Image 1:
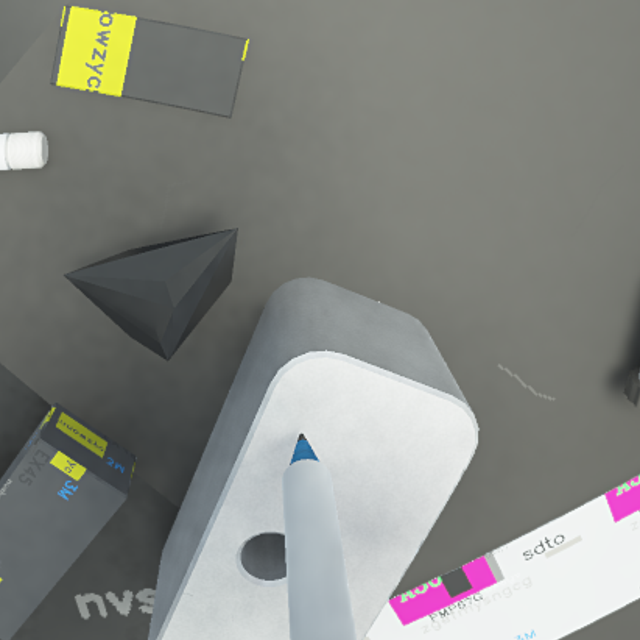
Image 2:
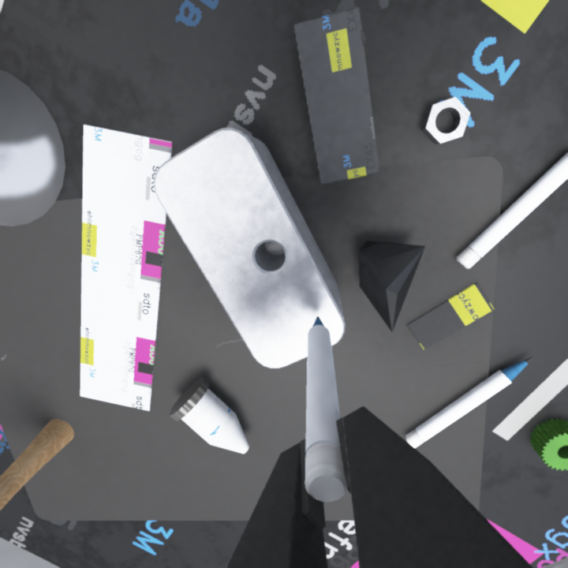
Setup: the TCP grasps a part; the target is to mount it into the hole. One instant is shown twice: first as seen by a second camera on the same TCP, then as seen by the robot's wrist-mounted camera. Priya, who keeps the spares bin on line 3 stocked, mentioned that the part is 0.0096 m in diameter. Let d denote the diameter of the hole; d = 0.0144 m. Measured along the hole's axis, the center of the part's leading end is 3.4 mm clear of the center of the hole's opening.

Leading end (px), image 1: [301, 435]
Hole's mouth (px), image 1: [270, 559]
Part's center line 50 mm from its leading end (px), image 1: [316, 575]
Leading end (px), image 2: [317, 317]
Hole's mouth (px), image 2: [269, 257]
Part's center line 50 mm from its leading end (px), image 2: [320, 374]
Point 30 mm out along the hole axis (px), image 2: [260, 275]
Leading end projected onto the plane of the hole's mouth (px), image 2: [317, 314]
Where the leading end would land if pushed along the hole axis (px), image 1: [300, 427]
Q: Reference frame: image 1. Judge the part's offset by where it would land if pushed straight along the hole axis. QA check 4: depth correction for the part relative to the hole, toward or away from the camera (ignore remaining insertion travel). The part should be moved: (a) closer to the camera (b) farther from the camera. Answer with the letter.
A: b
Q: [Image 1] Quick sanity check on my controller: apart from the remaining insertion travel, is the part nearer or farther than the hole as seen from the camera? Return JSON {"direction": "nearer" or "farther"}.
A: {"direction": "nearer"}
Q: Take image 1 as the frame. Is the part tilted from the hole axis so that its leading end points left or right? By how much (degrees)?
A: 0°
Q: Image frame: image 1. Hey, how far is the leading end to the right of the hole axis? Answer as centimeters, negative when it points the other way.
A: 0.9
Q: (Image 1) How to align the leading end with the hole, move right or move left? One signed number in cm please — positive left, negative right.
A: 0.9
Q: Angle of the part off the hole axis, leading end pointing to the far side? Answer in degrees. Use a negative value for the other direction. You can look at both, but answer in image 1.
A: 1
